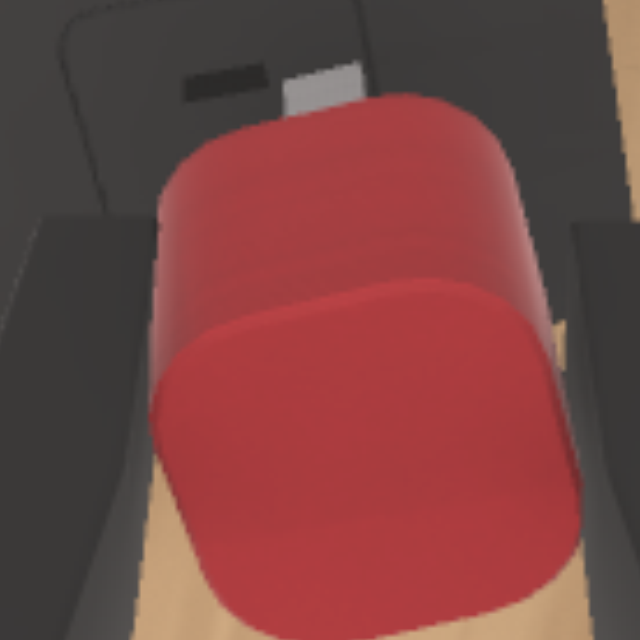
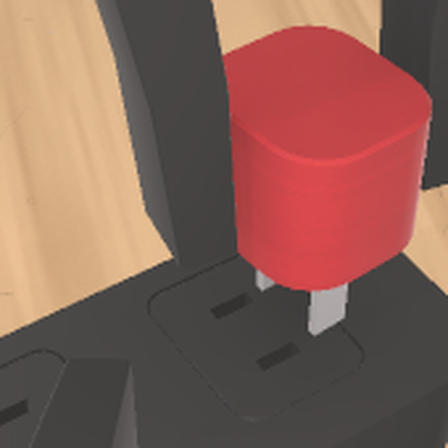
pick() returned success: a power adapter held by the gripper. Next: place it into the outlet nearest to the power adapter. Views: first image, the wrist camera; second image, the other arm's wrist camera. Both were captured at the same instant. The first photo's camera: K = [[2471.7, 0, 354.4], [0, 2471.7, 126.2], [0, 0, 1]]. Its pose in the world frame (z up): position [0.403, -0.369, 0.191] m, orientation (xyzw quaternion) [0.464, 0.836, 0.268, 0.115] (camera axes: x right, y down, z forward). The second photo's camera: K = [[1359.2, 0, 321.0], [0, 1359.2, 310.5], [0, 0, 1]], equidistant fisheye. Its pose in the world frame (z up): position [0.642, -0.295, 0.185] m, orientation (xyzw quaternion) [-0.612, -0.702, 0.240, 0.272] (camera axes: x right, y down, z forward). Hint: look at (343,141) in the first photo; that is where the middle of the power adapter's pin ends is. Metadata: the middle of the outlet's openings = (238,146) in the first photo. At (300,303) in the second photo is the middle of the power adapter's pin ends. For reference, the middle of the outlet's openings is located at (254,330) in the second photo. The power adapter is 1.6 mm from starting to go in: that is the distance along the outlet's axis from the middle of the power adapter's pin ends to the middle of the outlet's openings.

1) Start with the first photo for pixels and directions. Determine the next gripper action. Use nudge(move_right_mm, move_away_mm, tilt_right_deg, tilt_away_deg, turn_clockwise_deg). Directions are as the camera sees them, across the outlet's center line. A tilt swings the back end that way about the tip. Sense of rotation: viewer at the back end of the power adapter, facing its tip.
nudge(-8.6, 1.0, 0, 2, 4)
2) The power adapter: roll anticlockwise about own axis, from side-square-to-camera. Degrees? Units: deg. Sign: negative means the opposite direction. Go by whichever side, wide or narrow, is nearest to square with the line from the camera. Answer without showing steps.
10
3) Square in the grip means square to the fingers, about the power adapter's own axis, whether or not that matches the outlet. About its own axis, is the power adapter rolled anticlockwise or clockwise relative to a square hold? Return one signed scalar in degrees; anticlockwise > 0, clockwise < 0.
15
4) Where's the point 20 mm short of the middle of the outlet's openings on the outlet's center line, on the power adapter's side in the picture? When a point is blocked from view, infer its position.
(243,294)
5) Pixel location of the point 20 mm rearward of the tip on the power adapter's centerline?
(355,281)
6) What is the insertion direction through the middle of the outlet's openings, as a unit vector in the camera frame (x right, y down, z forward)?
[-0.06, -0.56, 0.83]
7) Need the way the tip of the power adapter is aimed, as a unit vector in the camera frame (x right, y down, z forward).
[-0.05, -0.52, 0.85]
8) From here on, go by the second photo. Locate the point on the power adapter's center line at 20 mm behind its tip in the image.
(307,210)
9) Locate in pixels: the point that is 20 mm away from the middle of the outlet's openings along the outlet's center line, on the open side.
(261,241)
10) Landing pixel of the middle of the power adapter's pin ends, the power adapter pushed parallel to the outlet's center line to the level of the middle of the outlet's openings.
(299,309)
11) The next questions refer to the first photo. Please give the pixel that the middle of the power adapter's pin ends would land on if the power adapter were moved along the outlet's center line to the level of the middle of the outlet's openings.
(342,130)
